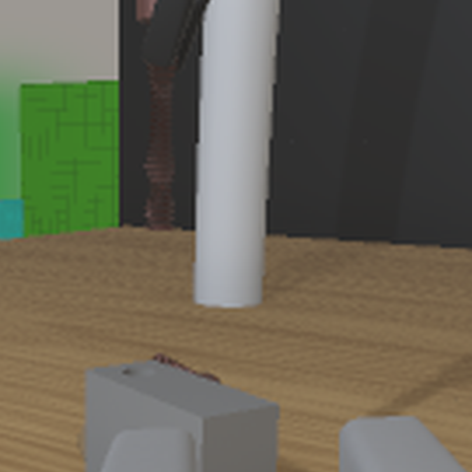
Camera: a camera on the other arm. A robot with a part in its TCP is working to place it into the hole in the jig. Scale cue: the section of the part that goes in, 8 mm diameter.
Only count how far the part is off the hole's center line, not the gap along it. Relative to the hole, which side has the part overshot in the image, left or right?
Right

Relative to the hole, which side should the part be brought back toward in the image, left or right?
Left

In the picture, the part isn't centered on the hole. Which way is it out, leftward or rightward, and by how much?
Rightward, 5.0 mm
